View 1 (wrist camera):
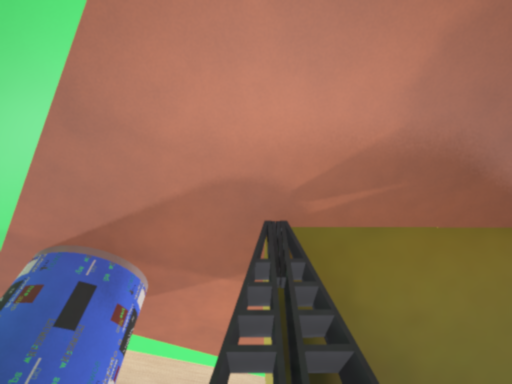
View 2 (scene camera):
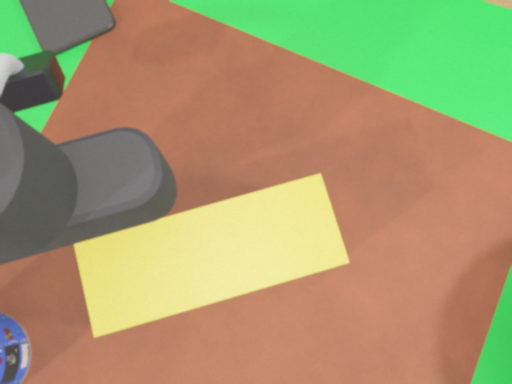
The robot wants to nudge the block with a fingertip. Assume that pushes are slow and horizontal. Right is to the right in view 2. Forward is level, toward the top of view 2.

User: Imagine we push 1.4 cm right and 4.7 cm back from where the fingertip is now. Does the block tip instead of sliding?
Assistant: No
